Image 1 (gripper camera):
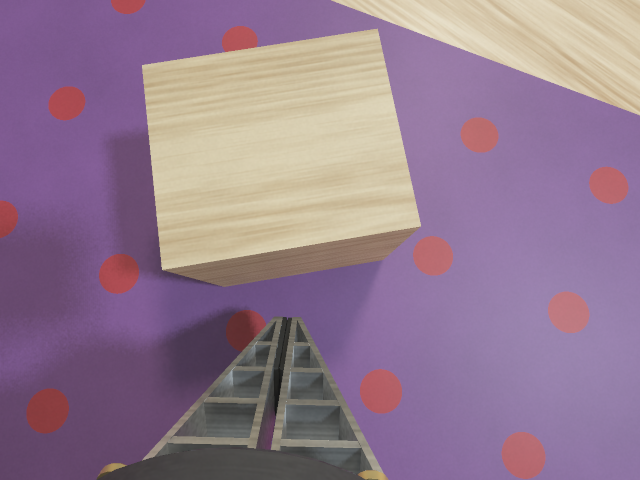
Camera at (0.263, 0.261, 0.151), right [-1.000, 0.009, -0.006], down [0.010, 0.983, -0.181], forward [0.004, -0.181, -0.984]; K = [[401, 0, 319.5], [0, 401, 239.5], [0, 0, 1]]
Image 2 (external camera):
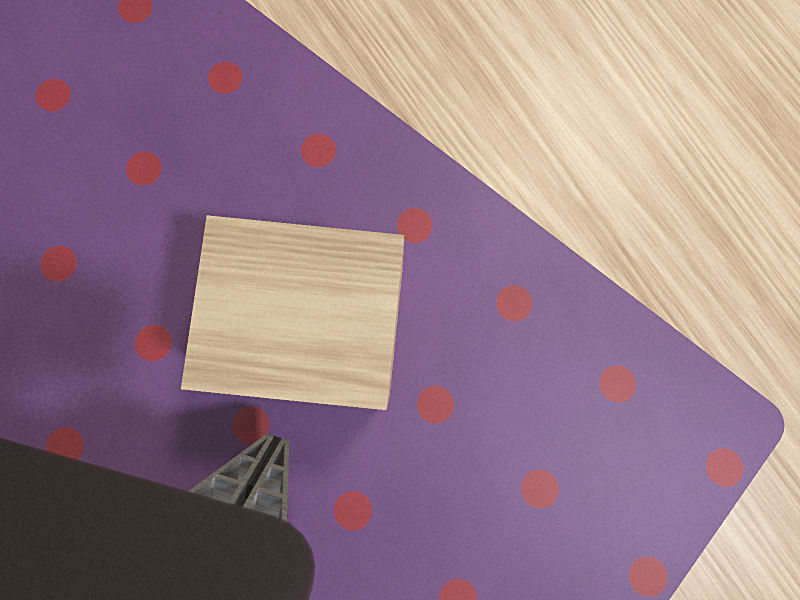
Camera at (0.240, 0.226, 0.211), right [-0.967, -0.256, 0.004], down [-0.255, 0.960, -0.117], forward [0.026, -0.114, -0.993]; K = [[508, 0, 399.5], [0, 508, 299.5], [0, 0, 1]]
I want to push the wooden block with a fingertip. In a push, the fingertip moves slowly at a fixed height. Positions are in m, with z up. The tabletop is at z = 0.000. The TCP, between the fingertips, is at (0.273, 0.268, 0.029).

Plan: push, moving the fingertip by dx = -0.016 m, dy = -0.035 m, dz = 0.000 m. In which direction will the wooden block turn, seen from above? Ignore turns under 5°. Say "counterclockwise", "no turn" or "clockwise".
counterclockwise

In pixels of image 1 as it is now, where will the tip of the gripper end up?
(341, 223)

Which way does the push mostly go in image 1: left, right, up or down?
up

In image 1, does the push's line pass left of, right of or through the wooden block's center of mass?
Right of it

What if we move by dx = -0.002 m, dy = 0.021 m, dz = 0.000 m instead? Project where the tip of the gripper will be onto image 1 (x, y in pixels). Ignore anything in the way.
(293, 412)

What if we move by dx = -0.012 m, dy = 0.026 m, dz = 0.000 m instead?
(329, 433)
